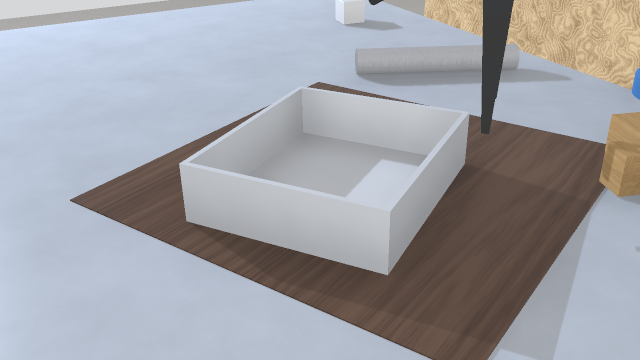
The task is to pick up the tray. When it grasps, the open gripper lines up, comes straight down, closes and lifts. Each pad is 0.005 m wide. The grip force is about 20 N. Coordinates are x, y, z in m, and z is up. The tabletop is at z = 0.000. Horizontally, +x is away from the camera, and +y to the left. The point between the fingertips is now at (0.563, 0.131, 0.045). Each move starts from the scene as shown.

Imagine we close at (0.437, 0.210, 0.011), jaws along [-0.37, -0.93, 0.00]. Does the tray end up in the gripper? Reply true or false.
false

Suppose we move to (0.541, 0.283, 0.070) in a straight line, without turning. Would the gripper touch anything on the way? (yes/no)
no

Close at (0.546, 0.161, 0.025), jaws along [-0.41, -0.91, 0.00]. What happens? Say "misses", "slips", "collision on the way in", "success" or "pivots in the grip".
success

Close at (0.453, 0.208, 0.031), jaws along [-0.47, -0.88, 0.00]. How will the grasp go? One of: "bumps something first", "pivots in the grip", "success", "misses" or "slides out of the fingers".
success

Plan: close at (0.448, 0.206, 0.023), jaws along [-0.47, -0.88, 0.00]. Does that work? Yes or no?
Yes

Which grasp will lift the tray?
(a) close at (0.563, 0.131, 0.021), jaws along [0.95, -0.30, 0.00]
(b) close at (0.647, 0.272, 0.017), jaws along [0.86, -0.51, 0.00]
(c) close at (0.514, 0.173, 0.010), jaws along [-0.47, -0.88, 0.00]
(c)
